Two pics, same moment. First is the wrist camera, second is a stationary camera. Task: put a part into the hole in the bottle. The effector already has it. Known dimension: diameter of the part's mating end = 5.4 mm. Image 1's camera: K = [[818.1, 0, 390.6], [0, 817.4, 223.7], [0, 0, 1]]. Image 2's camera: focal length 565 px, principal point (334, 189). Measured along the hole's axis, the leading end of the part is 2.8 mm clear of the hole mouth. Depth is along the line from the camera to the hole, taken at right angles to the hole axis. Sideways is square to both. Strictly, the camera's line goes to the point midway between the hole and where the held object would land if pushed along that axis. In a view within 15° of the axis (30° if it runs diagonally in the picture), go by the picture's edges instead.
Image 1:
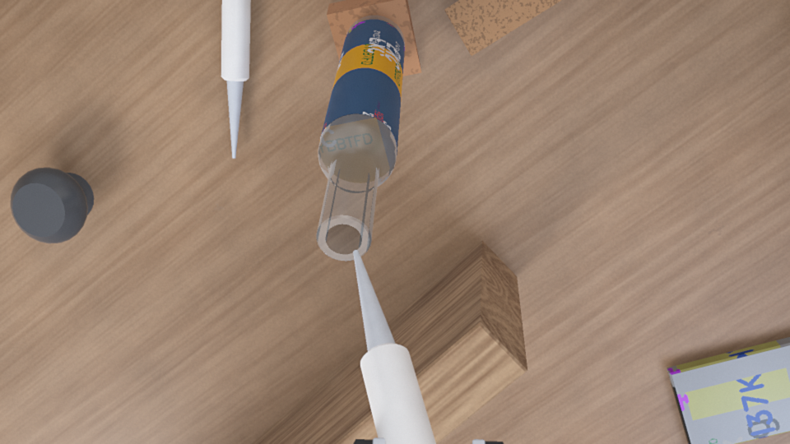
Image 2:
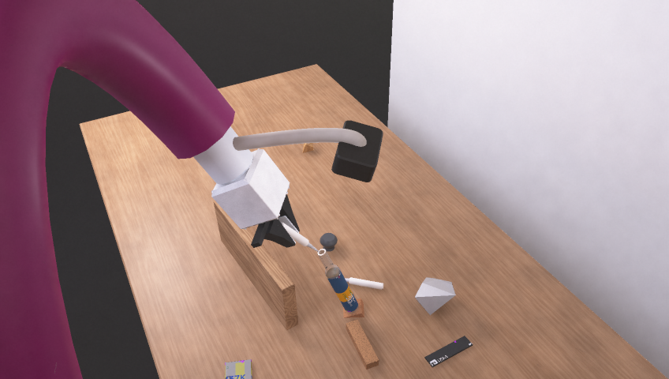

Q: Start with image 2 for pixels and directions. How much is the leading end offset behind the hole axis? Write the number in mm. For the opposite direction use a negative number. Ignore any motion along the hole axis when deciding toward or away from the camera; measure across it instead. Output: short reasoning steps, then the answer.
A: Image 2: leading end at (319, 252), hole at (321, 252)
Image 1: leading end at (355, 251), hole at (343, 239)
Let g be the gap along the axis, d the offset away from image 2's camera, and s the offset to the right in image 2
s ≈ -2.3 mm
In image 2 it looks 1.0 mm out along the axis: 0.75 g + 0.66 d = 1.0
In image 1 it looks 2.8 mm across the axis (right is positive): -0.74 d - 0.68 s = 2.8
Solving: g = 2.8 mm, d = -1.7 mm
Final answer: -1.7

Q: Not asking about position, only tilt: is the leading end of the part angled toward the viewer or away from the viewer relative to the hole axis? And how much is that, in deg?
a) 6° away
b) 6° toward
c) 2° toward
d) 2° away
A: a

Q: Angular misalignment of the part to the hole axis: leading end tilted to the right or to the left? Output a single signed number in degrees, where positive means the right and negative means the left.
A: 19
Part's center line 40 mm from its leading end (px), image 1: (402, 426)
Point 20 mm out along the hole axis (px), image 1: (333, 301)
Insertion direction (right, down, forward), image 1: [0.04, -0.54, 0.84]
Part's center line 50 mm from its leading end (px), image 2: (292, 234)
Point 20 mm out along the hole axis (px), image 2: (315, 240)
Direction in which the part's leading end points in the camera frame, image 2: [0.58, 0.48, 0.66]
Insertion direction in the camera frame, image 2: [0.35, 0.73, 0.59]
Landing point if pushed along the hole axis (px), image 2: (320, 253)
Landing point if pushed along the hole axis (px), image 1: (356, 243)
